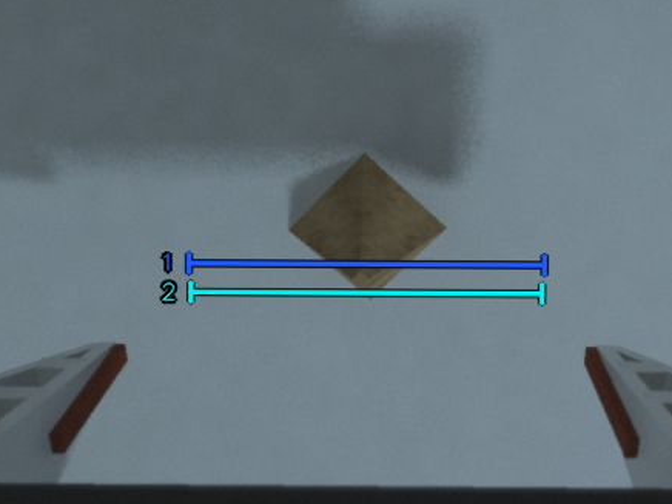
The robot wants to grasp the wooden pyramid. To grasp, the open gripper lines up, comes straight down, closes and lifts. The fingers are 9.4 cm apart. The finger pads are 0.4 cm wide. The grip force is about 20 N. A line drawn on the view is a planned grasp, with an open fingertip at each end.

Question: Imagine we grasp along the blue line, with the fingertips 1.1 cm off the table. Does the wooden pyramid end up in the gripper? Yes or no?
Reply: No
